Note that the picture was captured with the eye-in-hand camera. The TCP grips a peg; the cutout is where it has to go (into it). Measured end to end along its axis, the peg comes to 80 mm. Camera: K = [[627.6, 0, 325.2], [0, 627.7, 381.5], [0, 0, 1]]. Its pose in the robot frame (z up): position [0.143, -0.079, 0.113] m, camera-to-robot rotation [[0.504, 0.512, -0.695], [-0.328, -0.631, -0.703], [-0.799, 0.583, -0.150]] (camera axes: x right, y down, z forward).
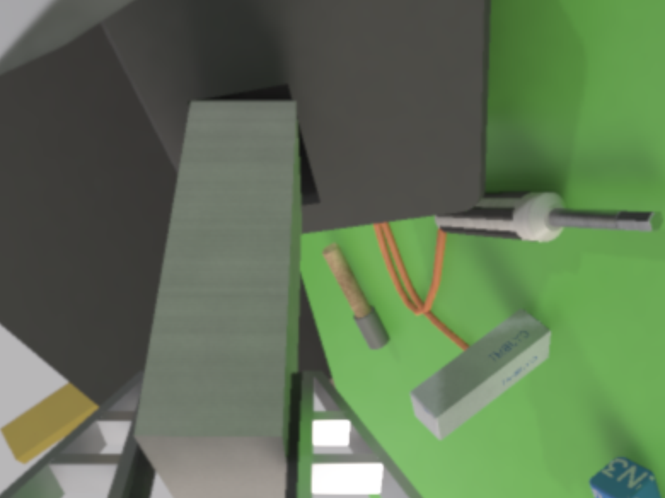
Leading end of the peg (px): (251,167)
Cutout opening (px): (259,156)
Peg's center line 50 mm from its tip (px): (236,337)
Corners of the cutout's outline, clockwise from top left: (187,101), (288,83), (320,203), (237,215)
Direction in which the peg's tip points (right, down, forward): [0.00, -0.87, 0.49]

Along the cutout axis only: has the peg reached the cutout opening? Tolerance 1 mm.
No
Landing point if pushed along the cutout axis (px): (254,140)
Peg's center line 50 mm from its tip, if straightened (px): (237,337)

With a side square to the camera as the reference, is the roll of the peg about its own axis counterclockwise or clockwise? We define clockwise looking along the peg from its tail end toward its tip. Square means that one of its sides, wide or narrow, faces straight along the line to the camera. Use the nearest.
Counterclockwise

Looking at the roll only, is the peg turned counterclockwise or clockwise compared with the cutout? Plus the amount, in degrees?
Clockwise, 11 deg

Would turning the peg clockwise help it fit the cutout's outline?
No.

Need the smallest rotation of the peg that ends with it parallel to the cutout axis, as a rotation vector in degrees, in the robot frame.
[0, 0, 0]

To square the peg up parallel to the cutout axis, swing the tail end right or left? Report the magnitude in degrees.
0 deg

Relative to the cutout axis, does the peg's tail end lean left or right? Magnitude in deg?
0 deg

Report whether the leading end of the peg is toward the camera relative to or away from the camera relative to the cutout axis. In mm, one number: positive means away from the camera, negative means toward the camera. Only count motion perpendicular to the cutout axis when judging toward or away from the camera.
-4.9

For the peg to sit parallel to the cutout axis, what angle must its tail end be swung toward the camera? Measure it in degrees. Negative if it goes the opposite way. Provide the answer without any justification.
0

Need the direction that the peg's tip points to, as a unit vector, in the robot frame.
[-0.79, 0.20, -0.58]

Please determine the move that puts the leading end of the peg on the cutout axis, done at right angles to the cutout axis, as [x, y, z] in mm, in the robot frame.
[-1.3, -5.1, 0.1]
